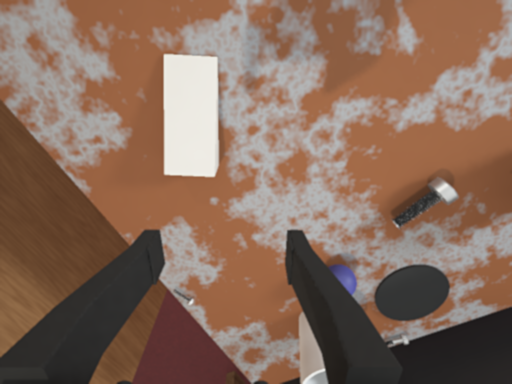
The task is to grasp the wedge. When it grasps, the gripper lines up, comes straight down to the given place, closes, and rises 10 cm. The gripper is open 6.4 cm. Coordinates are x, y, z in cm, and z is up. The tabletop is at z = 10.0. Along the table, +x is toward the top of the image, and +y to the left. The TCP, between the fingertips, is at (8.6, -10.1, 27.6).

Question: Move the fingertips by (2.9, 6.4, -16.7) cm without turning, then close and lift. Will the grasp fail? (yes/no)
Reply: yes
